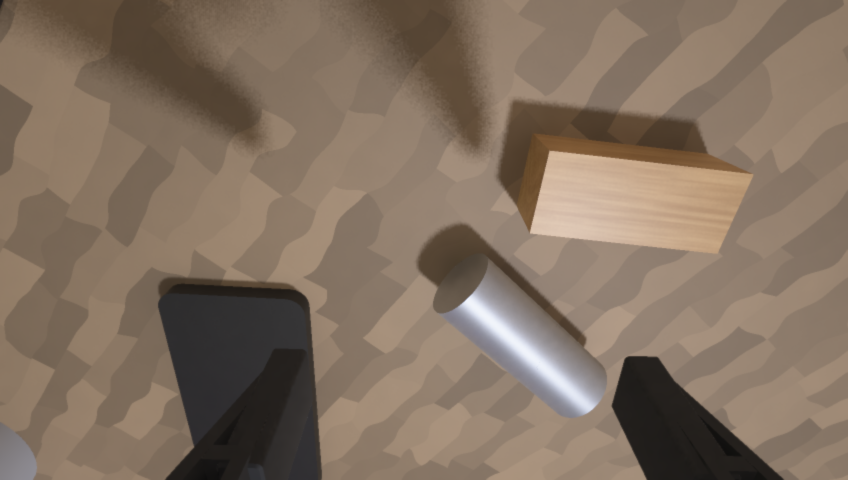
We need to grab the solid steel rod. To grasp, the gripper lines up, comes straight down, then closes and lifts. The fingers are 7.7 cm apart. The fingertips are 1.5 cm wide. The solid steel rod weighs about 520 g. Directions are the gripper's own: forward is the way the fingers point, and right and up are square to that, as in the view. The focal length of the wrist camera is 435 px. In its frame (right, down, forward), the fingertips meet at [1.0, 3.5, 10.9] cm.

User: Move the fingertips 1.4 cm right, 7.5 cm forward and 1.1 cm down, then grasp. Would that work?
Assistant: No.

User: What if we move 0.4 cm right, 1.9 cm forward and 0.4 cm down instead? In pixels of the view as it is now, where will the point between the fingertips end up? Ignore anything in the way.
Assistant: [471, 341]

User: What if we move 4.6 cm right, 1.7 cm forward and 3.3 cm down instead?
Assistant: [598, 422]

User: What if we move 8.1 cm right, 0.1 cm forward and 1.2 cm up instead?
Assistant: [801, 345]

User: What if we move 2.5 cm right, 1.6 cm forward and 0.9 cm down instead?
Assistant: [543, 365]

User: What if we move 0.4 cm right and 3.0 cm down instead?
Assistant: [471, 460]

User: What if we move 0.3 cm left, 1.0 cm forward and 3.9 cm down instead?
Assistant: [443, 451]

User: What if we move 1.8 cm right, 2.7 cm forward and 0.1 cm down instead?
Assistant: [515, 319]

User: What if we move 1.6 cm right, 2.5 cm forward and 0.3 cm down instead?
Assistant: [510, 328]
